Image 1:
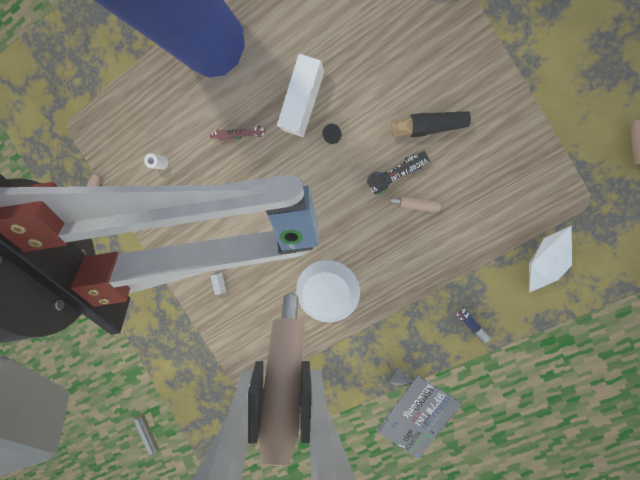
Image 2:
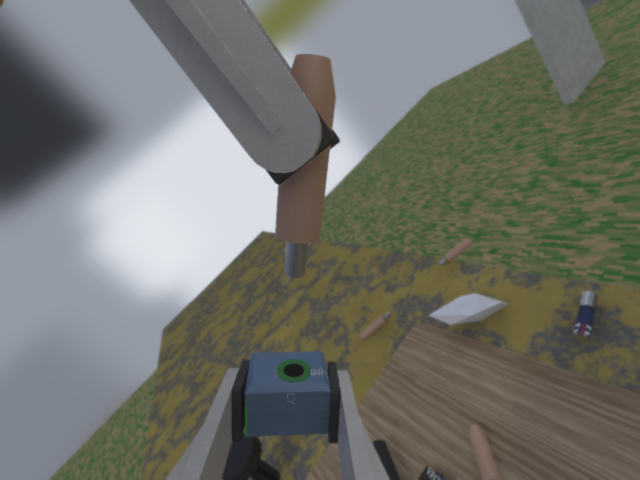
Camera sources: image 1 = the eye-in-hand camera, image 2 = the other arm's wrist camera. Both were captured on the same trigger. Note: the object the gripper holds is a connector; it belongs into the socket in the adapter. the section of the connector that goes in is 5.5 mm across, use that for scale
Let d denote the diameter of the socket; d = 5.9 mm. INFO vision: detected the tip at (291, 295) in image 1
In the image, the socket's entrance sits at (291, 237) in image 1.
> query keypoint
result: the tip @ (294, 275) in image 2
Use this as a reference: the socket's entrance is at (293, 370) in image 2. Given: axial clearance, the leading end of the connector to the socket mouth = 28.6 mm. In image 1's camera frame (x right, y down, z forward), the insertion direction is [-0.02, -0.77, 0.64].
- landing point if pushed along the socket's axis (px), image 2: (290, 367)
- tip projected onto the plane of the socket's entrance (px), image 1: (293, 235)
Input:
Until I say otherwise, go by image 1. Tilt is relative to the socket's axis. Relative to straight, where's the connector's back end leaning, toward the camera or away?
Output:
It's leaning away from the camera.
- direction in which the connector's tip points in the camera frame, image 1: [0.04, -0.80, 0.60]
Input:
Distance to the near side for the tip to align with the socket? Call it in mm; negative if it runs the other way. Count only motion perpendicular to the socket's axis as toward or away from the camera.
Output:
-1
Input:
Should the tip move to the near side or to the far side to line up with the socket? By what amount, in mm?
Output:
far side, 1 mm
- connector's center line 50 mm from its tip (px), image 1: (275, 462)
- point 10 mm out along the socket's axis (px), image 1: (290, 256)
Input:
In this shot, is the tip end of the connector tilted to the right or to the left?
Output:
It's tilted to the right.
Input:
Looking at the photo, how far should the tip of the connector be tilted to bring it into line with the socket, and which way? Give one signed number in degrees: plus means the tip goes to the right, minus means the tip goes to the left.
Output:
-3°
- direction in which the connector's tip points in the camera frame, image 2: [-0.10, 0.94, 0.33]
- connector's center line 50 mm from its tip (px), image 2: (312, 61)
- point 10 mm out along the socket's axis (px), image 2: (295, 339)
